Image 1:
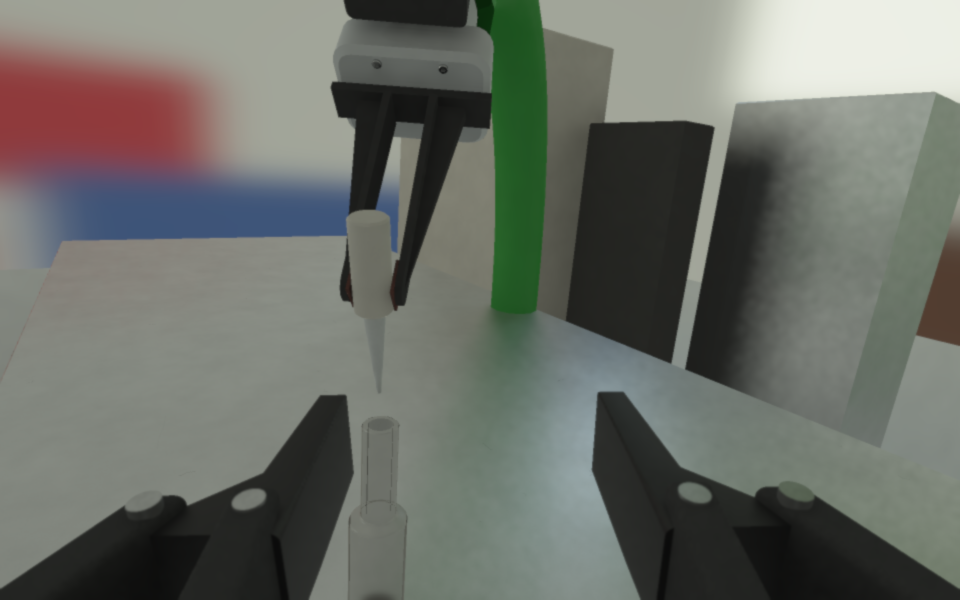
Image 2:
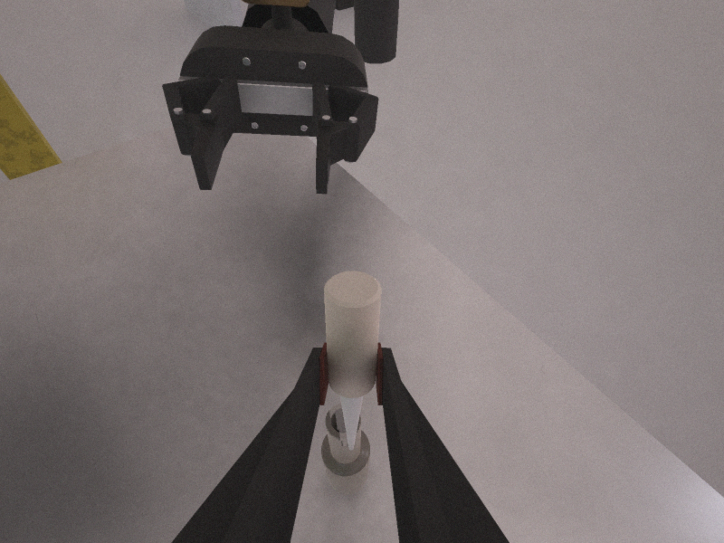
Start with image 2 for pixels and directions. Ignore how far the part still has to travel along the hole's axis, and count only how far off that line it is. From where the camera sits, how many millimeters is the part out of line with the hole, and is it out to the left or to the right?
2.7 mm, to the right

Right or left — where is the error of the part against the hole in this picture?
Right

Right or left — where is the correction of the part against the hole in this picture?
Left

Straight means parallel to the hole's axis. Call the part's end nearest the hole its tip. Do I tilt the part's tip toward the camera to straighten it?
No.

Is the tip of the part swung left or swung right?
It's swung left.

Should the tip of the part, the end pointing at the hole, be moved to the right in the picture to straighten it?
Yes

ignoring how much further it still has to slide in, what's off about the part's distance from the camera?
it's too close

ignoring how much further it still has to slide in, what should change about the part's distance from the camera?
make it farther

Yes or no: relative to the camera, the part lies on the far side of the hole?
No
